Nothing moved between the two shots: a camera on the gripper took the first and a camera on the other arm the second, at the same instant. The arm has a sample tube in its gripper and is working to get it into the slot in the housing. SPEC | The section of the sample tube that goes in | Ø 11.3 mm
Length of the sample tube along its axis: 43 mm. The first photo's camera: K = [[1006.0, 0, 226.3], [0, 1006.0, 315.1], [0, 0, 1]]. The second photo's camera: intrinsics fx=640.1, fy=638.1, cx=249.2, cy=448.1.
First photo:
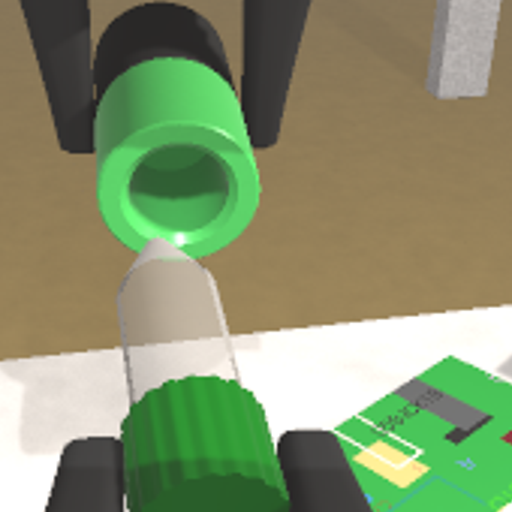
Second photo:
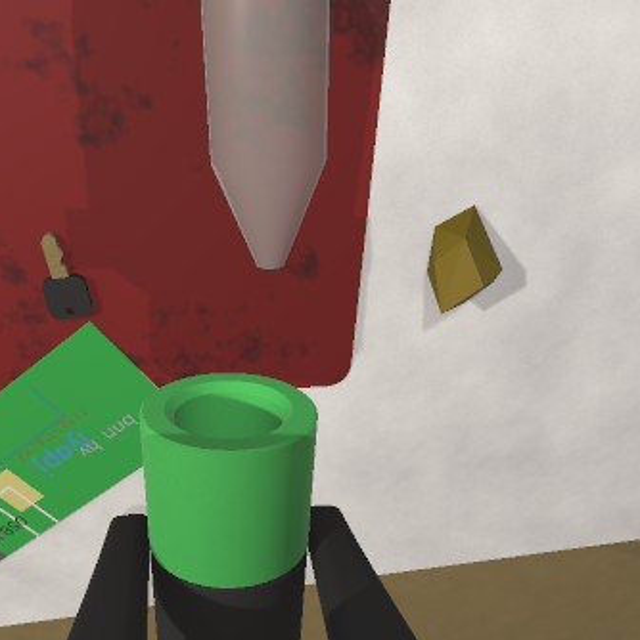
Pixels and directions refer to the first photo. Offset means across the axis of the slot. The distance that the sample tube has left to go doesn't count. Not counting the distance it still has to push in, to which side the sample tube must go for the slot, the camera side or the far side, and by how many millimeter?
To the far side, 4.9 mm.
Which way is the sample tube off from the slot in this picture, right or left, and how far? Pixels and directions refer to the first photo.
Left, 3.6 mm
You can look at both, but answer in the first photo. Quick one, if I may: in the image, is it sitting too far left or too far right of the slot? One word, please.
left
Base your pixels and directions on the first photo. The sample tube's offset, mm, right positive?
-3.6 mm
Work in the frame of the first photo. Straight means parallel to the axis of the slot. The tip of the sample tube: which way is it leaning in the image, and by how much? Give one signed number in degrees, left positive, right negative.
3°
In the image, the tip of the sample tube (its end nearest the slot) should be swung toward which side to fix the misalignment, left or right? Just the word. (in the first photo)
right
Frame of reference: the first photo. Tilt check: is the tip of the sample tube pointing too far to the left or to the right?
left
